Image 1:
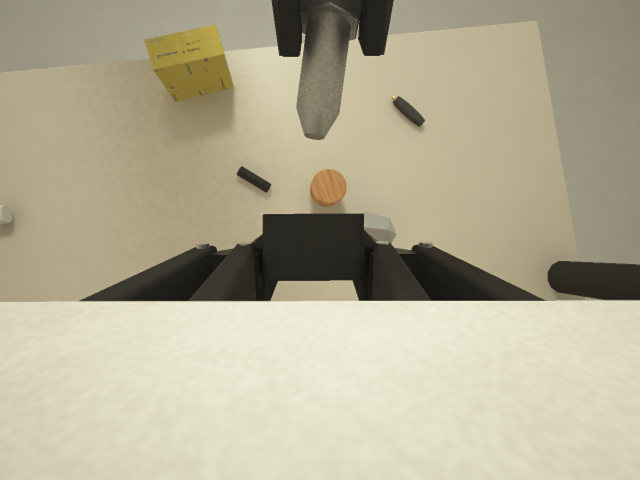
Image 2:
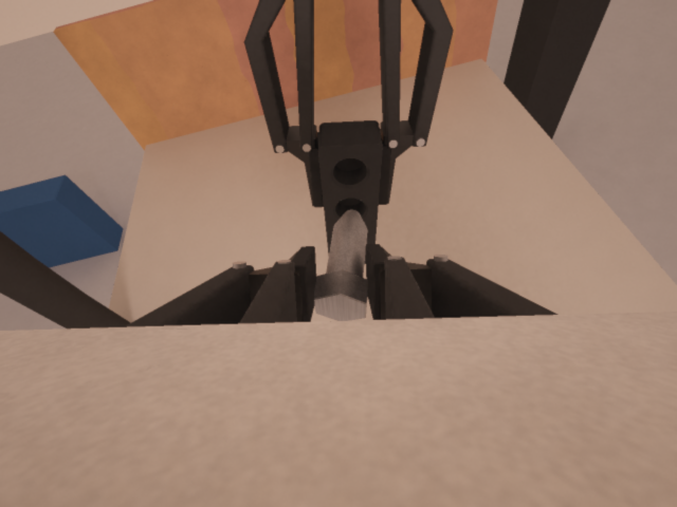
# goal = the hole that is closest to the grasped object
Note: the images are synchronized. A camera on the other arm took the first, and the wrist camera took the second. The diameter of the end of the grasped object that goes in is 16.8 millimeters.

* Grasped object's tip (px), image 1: [314, 136]
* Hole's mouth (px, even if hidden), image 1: [314, 216]
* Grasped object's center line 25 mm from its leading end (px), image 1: [322, 71]
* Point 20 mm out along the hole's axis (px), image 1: [314, 163]
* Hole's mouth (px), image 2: [350, 173]
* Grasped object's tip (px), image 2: [352, 215]
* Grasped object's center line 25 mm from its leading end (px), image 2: [347, 254]
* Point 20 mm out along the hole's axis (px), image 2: [351, 198]
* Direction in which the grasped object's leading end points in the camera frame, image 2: [0.13, -0.80, 0.59]
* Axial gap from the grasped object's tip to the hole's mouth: 30.5 mm
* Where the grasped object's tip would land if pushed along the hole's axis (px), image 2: [350, 175]
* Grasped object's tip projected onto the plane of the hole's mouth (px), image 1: [314, 216]

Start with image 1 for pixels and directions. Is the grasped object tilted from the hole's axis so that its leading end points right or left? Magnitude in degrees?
8° left

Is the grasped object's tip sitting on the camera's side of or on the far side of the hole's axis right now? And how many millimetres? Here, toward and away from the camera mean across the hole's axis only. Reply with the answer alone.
1.5 mm to the far side

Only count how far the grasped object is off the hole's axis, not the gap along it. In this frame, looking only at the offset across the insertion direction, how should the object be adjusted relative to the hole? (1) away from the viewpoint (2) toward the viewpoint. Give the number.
2
